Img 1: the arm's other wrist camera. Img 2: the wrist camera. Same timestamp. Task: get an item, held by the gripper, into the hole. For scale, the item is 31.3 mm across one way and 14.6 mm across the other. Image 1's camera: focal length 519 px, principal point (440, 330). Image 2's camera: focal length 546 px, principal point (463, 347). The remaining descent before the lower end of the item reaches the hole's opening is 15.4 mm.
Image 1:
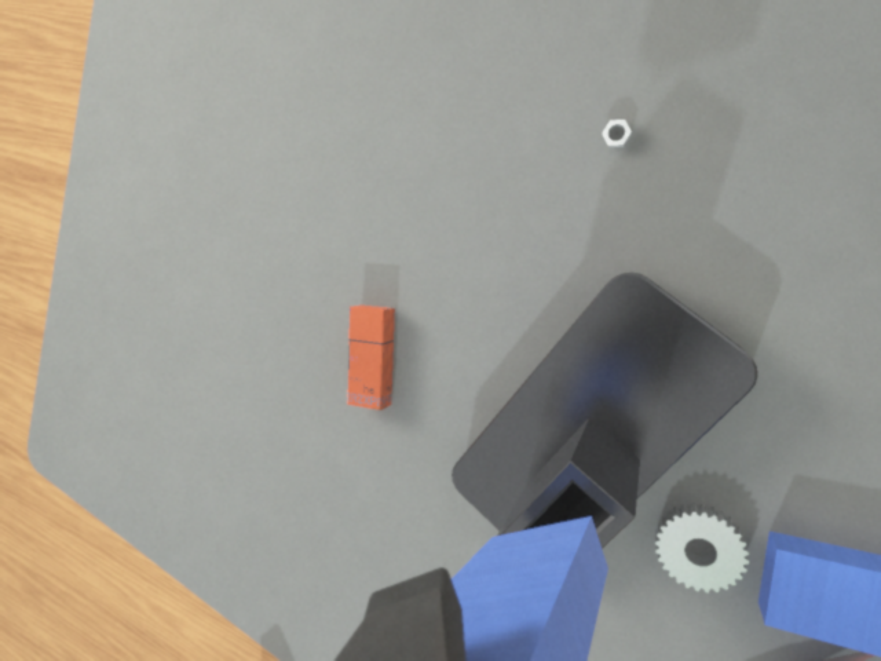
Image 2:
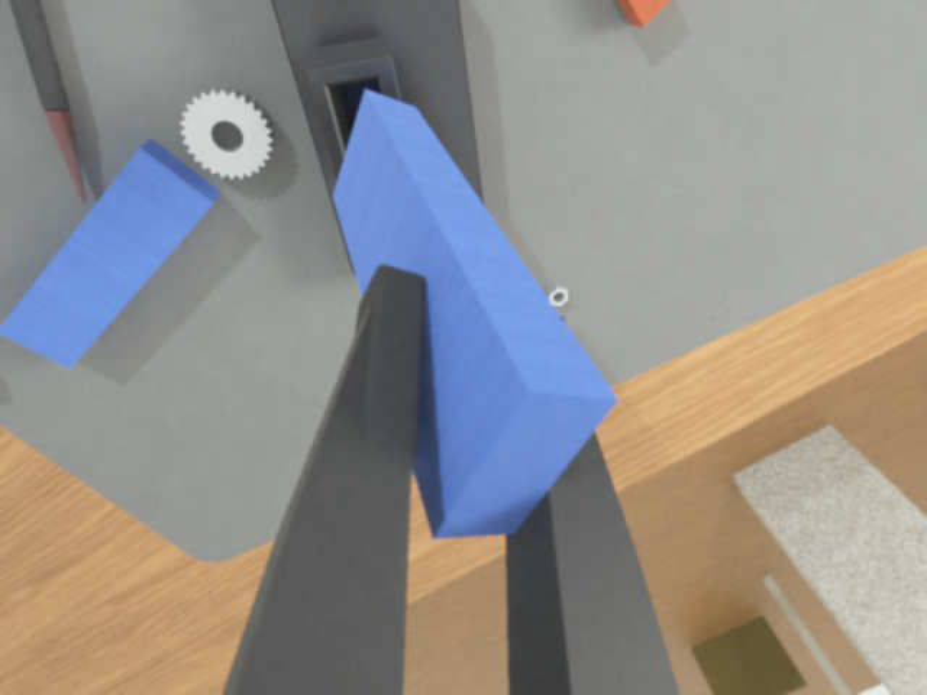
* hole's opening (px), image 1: (559, 531)
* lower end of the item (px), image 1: (547, 552)
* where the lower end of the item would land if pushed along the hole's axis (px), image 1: (556, 528)
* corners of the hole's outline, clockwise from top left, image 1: (572, 483), (610, 516), (546, 578), (512, 545)
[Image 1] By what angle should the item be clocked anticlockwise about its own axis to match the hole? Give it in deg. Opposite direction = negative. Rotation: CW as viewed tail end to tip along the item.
+31
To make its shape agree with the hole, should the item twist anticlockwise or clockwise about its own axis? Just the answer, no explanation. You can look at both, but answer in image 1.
anticlockwise
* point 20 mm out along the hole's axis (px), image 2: (368, 157)
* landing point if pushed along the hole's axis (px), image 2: (371, 138)
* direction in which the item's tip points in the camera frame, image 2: [-0.30, -0.65, 0.70]
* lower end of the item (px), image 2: (373, 153)
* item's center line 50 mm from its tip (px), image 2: (414, 244)
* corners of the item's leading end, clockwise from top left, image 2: (365, 89), (415, 107), (379, 207), (332, 195)
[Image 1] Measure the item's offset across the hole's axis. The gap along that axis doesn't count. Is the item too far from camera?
No
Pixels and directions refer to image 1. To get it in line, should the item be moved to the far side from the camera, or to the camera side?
To the far side from the camera, 1 mm.
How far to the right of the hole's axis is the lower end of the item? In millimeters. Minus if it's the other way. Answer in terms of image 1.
-1
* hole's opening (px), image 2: (366, 138)
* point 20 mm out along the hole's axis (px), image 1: (547, 564)
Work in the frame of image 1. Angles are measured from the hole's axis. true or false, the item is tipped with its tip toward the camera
false
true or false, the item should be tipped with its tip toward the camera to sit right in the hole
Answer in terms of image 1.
true
